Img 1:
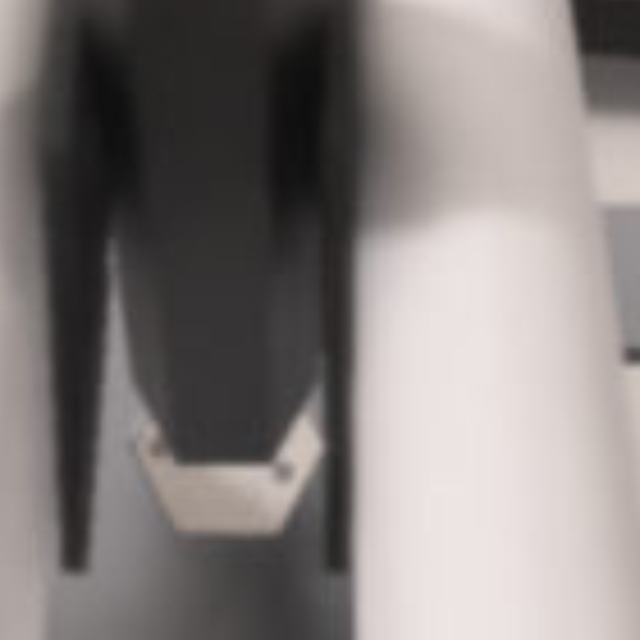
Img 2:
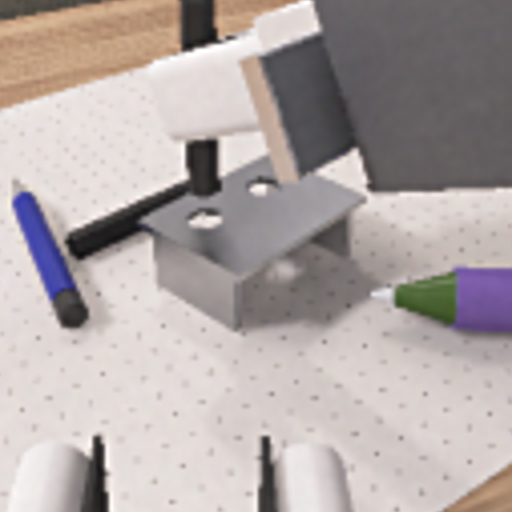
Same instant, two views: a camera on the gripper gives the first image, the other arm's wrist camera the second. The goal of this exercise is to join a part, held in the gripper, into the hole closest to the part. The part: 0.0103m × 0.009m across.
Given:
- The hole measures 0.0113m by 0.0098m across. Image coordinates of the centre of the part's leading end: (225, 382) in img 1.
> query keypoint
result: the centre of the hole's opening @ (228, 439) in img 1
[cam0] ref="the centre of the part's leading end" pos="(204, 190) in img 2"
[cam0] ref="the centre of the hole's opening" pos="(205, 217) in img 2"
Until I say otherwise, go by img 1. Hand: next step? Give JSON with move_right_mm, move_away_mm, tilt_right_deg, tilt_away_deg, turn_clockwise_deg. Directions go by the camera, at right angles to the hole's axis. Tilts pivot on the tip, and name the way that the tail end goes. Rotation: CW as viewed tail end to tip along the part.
{"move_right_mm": 0.0, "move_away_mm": -0.1, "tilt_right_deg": 0, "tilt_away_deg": 0, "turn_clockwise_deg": 0}
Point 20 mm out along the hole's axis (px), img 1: (220, 316)
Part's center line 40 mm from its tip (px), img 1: (207, 68)
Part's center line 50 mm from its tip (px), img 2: (198, 32)
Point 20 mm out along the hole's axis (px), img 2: (202, 159)
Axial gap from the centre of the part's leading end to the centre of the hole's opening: 9.5 mm
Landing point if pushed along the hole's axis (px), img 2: (205, 217)
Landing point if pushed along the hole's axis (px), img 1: (229, 438)

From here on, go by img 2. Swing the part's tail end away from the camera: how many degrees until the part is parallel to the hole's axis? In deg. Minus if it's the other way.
0

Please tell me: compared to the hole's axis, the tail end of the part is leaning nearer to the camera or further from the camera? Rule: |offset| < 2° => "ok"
ok
